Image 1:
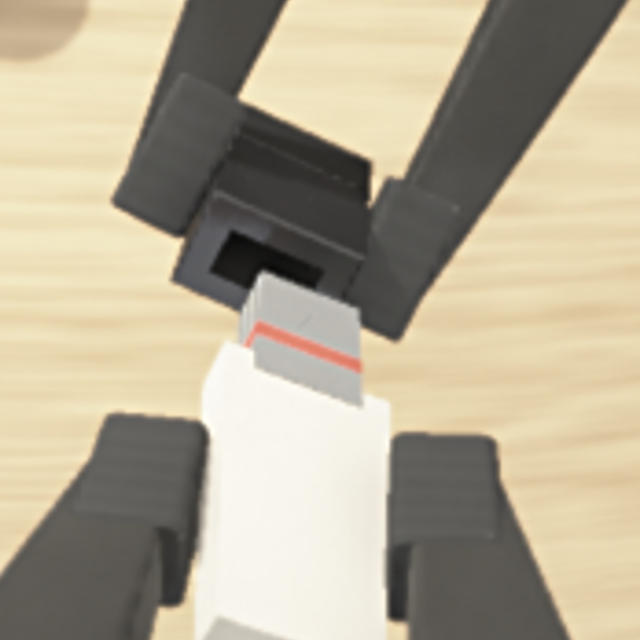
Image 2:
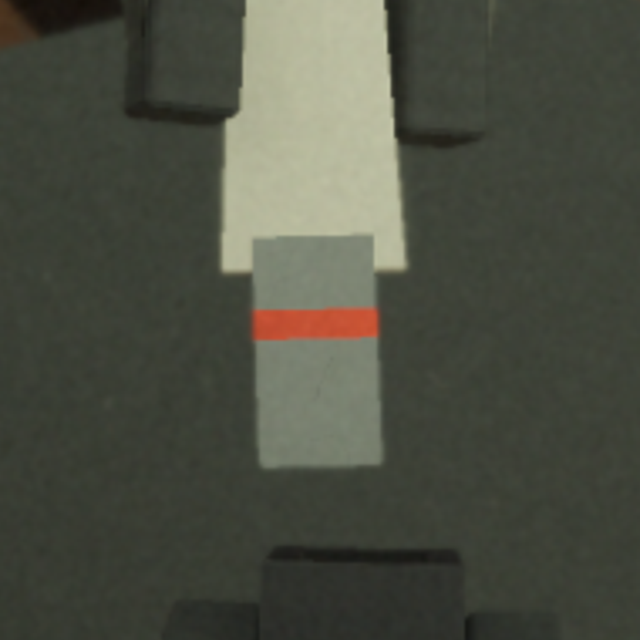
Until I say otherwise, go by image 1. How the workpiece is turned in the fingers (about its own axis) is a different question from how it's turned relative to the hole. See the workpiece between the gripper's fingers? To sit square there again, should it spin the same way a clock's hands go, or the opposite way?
It should spin the opposite way to a clock's hands, by 22°.
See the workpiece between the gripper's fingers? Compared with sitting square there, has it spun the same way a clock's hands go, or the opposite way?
It has spun the same way as a clock's hands, by 22°.
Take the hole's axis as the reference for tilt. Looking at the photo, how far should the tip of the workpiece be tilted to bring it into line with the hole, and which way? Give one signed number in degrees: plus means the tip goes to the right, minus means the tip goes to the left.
3°
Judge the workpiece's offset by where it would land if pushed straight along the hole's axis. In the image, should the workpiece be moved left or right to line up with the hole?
Left
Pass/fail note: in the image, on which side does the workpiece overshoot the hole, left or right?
Right
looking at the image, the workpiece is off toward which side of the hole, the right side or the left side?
the right side
